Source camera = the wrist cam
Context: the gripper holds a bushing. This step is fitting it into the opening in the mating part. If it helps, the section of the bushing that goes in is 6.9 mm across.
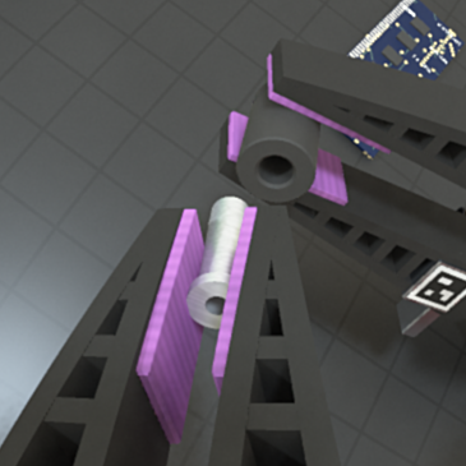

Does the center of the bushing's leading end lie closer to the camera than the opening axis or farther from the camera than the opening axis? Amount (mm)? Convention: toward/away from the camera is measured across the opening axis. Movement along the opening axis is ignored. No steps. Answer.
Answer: 5.0 mm closer

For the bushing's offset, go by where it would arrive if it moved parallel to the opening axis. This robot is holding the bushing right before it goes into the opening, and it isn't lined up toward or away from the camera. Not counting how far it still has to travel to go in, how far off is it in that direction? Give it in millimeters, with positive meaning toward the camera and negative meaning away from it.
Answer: +5.0 mm

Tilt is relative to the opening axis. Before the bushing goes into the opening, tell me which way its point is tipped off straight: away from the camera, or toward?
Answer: Away

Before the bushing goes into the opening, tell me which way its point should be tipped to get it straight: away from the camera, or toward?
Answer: Toward

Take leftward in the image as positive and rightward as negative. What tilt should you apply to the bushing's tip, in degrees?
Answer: -3°

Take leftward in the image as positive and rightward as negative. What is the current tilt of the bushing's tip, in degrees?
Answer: 3°

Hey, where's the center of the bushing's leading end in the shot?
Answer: x=230, y=213

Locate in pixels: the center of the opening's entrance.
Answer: x=275, y=171

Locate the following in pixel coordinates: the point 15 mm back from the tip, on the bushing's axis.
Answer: x=222, y=267

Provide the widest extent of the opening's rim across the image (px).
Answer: 36

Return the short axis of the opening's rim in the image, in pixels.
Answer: 29

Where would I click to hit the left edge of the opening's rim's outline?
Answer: x=257, y=168

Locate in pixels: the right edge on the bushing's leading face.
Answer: x=250, y=216

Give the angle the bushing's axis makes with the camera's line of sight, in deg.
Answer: 34

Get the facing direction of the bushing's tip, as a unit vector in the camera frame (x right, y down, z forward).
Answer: [-0.09, -0.63, 0.77]

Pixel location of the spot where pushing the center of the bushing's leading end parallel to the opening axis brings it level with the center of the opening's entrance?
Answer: x=247, y=145

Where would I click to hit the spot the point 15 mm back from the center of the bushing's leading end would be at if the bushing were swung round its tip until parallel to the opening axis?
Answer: x=216, y=274

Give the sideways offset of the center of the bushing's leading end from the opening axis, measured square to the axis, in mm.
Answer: 8.3
